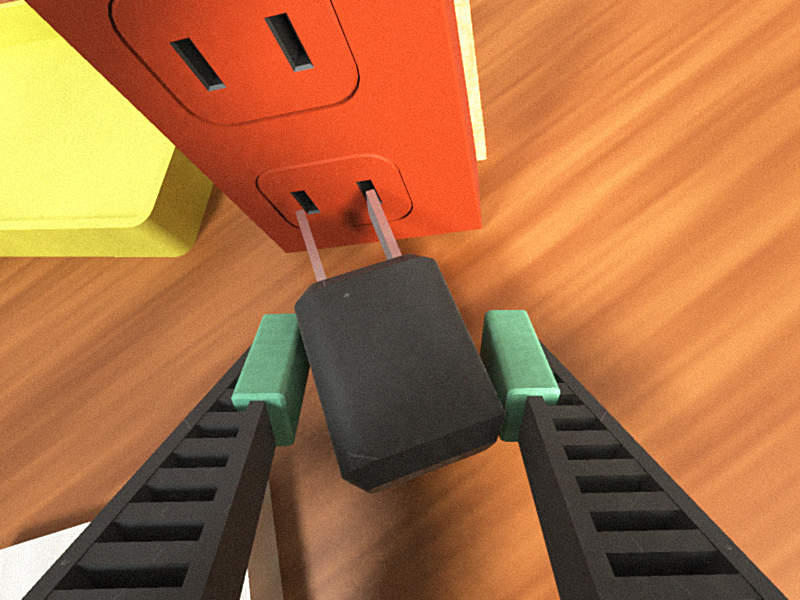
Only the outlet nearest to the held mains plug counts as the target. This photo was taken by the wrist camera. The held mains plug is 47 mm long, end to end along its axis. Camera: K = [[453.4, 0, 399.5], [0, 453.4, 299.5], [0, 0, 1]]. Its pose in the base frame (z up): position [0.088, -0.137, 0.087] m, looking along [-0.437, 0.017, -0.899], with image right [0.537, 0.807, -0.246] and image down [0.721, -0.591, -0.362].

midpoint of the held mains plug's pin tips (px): [336, 209]
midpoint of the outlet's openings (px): [337, 198]
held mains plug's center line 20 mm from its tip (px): [371, 304]
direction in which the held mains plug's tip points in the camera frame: [-0.34, -0.85, 0.41]
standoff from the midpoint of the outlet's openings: 3.8 mm
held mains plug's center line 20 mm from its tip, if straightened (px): [330, 314]
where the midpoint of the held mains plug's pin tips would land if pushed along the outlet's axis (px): [338, 192]
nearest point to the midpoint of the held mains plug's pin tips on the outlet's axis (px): [336, 215]
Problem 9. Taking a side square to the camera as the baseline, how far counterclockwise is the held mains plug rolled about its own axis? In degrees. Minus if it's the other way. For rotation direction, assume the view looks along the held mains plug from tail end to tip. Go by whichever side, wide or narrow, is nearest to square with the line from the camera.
-5
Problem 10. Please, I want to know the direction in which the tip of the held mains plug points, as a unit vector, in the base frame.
[-0.97, 0.24, 0.02]
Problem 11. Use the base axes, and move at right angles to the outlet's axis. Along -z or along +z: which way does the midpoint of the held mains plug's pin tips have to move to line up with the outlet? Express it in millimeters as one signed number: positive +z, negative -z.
-1.7
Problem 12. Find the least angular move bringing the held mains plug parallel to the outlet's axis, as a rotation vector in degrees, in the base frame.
[-1, -1, -20]
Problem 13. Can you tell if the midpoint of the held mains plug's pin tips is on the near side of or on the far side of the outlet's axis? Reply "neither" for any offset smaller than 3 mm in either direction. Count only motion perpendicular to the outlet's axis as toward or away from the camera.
neither
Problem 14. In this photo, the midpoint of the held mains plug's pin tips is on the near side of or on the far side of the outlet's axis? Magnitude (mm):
near side, 1.8 mm
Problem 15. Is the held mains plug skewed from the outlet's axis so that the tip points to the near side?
no
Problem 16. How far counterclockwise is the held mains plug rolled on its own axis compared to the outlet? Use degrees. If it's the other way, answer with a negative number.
-15
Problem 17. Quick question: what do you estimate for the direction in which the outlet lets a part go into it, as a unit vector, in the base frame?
[-0.83, 0.56, 0.00]
